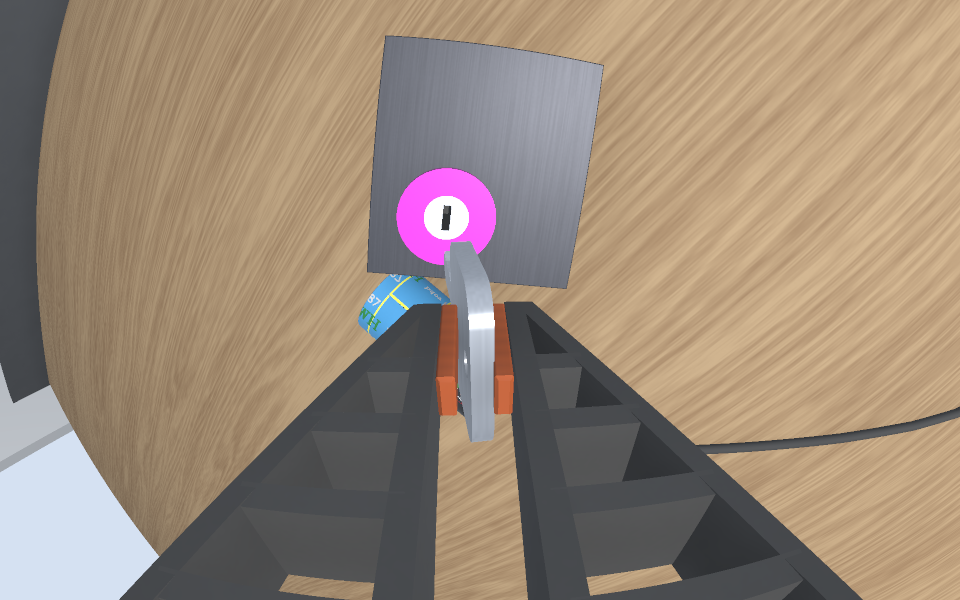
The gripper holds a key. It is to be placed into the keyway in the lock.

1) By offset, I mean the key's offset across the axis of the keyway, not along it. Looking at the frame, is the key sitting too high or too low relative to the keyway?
Too low
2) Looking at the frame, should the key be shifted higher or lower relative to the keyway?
Higher
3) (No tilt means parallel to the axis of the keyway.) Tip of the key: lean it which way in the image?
Right
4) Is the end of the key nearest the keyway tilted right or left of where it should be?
left
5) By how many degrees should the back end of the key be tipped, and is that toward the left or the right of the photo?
4°, toward the left.
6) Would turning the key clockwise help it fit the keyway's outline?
Yes.
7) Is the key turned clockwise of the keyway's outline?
No.
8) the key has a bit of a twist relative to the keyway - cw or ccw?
ccw
